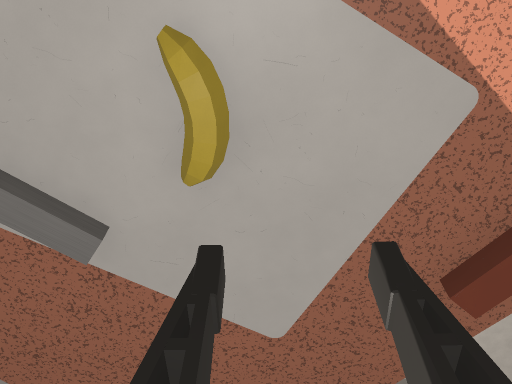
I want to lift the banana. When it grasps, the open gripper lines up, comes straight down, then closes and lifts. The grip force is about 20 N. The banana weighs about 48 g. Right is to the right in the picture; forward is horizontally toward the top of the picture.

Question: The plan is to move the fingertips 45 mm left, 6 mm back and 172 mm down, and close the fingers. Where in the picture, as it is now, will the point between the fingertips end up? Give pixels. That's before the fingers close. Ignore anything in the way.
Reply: [208, 106]

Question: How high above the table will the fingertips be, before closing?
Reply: 10 mm

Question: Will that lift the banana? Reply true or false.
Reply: true
